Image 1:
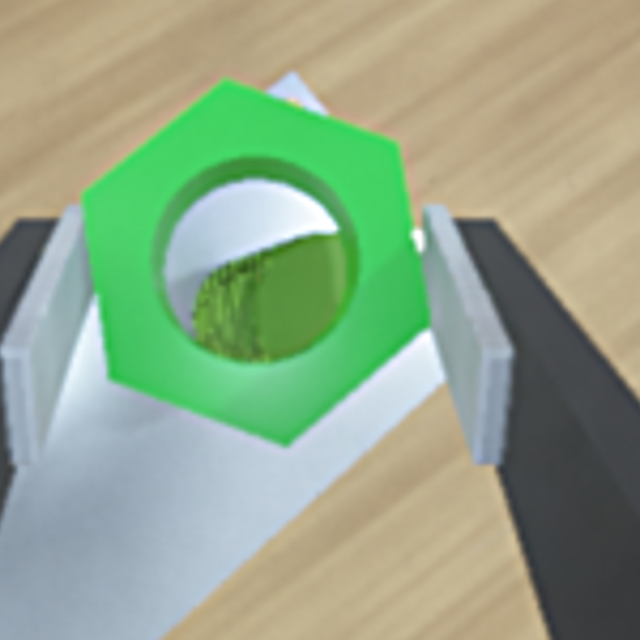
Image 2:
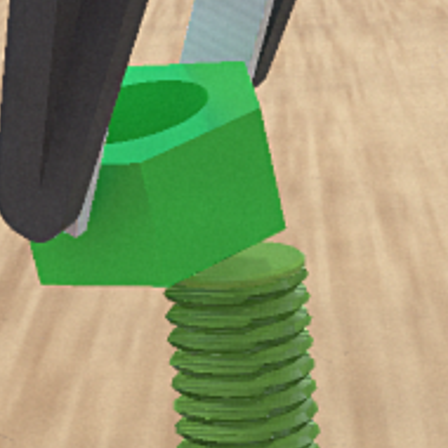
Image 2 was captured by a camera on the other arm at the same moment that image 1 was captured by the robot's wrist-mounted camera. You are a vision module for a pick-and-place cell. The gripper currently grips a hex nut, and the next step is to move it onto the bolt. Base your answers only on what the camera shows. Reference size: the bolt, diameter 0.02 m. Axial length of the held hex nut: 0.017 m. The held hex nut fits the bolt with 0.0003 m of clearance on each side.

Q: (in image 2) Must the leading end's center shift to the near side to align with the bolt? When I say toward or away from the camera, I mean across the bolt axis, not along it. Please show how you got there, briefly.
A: Image 2: leading end at [158, 230], bolt at [233, 258]
Image 1: leading end at [255, 270], bolt at [330, 309]
Let g be the gap along the axis, d the offset away from image 2's camera, and s the offset to the right in image 2
s ≈ -9.7 mm
In image 2 it looks 4.4 mm out along the axis: 0.97 g + 0.25 d = 4.4
In image 1 it looks -8.1 mm out along the axis: 0.28 g + 0.82 d + 0.5 s = -8.1
Solving: g = 6.1 mm, d = -6.0 mm
Answer: No
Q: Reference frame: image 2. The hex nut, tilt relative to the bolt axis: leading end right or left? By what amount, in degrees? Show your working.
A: Leading end at [158, 230]
10 mm back along its center line: [141, 161]
If it were straight, that would be at [151, 155]
The difference has a component of 10.1 px left
At about 7.71 px/mm, that's 10.1 / 7.71 = 1.3 mm
Its rear end leans asin(1.3 / 10) = 7° that way, so its leading end points right
Answer: Right, 7°
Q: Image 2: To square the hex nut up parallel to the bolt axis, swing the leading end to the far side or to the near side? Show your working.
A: Leading end at [158, 230]
10 mm back along its center line: [141, 161]
If it were straight, that would be at [151, 155]
The difference has a component of 2.7 px to the near side
At about 1.58 px/mm, that's 2.7 / 1.58 = 1.7 mm
Its rear end leans asin(1.7 / 10) = 10° that way, so its leading end points to the far side
Answer: Near side
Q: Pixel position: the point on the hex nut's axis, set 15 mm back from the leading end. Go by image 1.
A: [255, 260]
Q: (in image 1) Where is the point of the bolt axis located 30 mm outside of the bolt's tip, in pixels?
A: [420, 301]
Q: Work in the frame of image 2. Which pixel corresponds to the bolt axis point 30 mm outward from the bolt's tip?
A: [216, 38]
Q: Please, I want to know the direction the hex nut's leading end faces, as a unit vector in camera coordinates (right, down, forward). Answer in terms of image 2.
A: [0.22, 0.90, 0.37]
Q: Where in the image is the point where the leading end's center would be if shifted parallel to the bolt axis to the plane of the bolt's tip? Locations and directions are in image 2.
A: [162, 275]
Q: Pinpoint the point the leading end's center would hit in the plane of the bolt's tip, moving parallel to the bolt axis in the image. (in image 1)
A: [244, 274]
